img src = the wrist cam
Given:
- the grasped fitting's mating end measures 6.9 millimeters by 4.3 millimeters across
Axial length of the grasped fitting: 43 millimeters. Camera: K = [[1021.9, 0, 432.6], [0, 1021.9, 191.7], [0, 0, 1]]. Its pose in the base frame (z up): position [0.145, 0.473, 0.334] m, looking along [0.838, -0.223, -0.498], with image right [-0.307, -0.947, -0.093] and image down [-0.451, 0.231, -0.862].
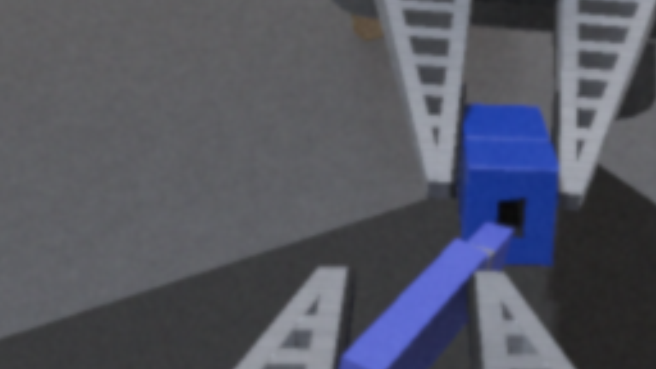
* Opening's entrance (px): (510, 217)
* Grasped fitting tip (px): (495, 242)
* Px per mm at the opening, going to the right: 6.3
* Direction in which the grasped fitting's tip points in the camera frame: [0.43, -0.38, 0.82]
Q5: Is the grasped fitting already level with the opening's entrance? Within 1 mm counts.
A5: No
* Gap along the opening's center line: 12.6 mm
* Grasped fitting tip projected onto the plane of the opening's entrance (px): (490, 208)
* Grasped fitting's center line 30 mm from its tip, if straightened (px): (511, 349)
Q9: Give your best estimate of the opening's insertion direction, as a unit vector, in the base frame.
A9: [0.95, -0.29, -0.13]
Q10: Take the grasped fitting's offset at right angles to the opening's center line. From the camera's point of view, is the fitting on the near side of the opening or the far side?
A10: The near side.
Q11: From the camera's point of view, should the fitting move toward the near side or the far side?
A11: Toward the far side.
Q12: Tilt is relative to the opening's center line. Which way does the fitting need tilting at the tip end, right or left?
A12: Left
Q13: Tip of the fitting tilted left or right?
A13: Right
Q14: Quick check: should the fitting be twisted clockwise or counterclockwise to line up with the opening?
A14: counterclockwise
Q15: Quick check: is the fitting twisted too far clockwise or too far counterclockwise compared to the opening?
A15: clockwise
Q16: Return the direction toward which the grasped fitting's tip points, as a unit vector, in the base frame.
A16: [0.73, -0.67, -0.12]
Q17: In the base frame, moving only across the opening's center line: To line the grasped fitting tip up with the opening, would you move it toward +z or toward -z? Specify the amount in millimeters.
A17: -z, 1.8 mm
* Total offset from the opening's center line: 3.6 mm
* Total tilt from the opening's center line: 26 degrees
